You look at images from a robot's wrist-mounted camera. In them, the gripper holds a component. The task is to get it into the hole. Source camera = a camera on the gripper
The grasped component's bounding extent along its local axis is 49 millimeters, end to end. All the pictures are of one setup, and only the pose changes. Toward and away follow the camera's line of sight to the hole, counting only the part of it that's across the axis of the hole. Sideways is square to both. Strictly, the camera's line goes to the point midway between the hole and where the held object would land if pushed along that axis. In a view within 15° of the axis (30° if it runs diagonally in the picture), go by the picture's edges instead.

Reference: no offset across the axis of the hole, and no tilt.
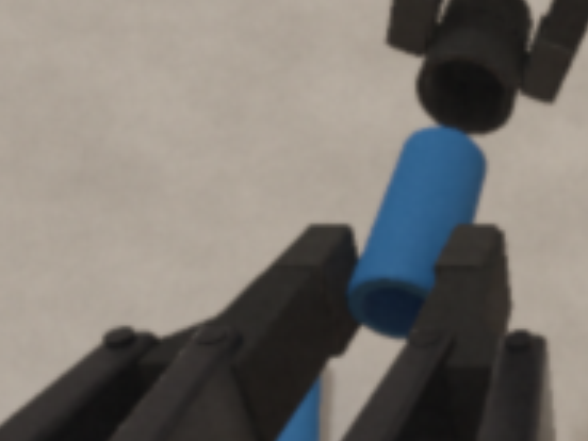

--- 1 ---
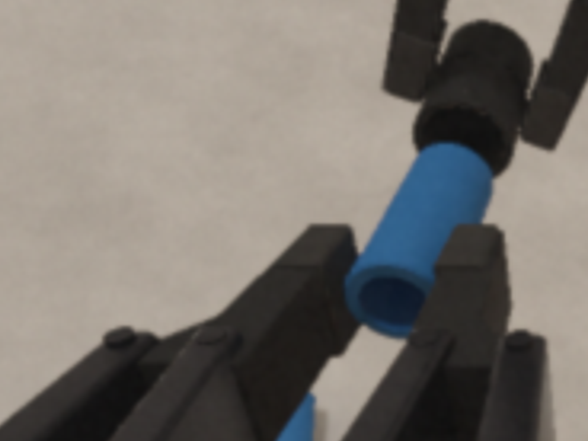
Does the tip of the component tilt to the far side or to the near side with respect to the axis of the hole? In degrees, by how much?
Far side, 6°
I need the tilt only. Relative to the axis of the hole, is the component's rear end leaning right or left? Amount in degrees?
Left, 4°
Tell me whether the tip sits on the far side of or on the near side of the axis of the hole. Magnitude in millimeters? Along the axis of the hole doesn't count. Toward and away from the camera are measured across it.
Far side, 1.9 mm
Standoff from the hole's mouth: 13.4 mm

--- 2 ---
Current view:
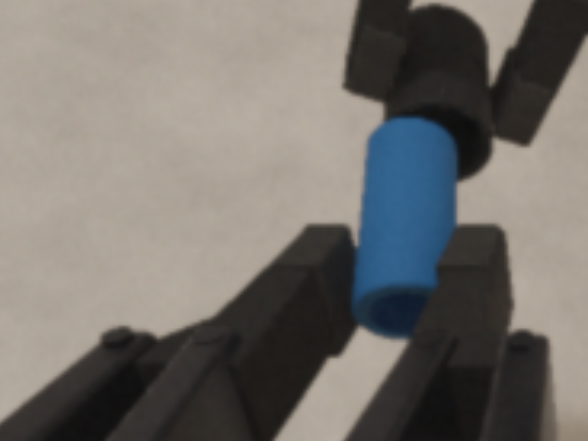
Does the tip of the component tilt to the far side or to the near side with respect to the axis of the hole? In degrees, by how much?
Near side, 3°
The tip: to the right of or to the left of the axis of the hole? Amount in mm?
Left, 6.3 mm
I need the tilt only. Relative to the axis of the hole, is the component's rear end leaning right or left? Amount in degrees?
0°
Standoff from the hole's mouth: 2.0 mm

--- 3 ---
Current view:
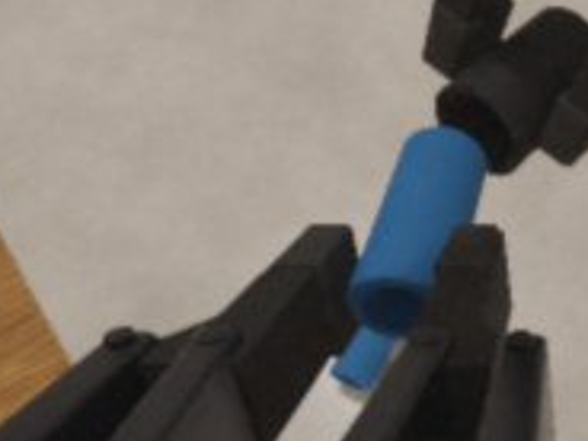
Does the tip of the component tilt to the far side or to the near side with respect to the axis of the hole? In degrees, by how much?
Far side, 22°
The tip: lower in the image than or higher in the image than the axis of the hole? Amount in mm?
Lower, 0.3 mm
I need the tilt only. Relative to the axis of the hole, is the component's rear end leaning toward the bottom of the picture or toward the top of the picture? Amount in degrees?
Down, 19°
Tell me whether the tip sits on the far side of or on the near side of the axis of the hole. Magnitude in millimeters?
Far side, 3.0 mm
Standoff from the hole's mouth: 10.6 mm

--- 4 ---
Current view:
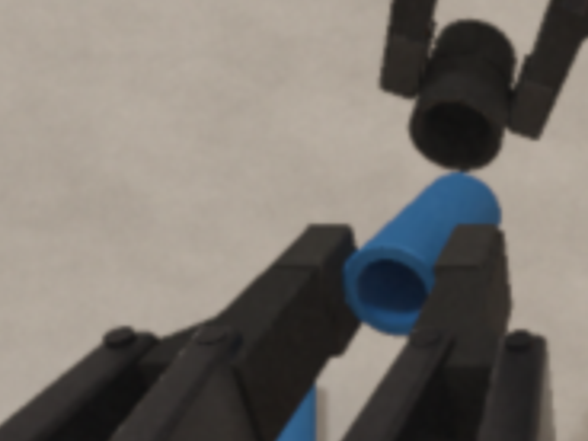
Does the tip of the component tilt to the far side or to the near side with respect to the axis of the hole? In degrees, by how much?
Far side, 20°
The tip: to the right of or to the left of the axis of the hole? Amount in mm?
Right, 6.2 mm
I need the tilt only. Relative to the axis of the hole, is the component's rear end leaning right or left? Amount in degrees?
Left, 12°
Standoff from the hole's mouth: 32.7 mm

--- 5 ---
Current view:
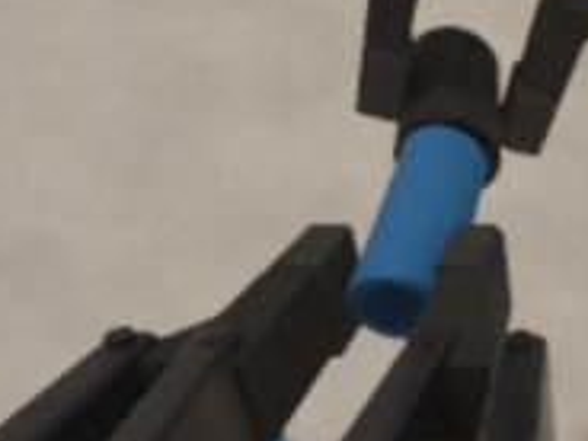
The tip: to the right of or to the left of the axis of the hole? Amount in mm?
Left, 0.8 mm
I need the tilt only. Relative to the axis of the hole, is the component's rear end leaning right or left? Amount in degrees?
Left, 9°
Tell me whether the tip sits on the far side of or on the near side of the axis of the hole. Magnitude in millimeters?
Near side, 3.3 mm
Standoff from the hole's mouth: 5.2 mm

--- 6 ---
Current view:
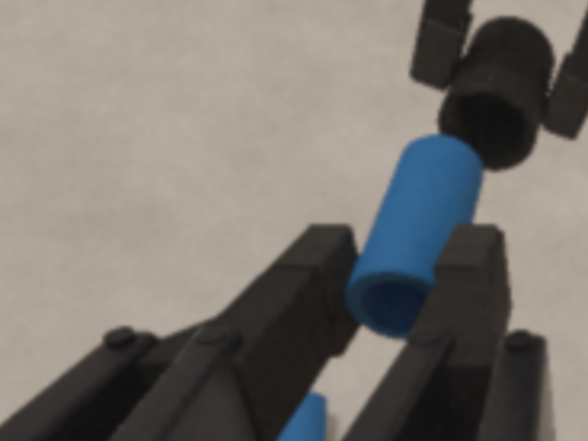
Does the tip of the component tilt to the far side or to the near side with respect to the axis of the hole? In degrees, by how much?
Far side, 1°
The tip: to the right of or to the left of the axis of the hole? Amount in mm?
Left, 7.2 mm
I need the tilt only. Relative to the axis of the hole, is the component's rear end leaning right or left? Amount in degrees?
Right, 2°
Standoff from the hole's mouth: 19.7 mm

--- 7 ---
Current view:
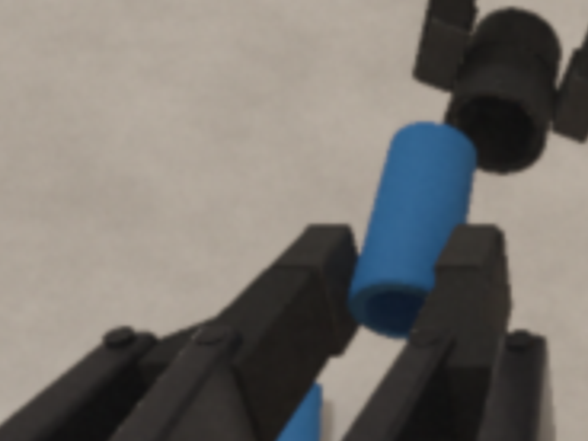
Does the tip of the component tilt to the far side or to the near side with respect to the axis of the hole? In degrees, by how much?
Near side, 3°
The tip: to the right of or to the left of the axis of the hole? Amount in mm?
Left, 13.0 mm
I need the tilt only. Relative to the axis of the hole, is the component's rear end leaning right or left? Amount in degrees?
Right, 5°
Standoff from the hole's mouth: 12.1 mm
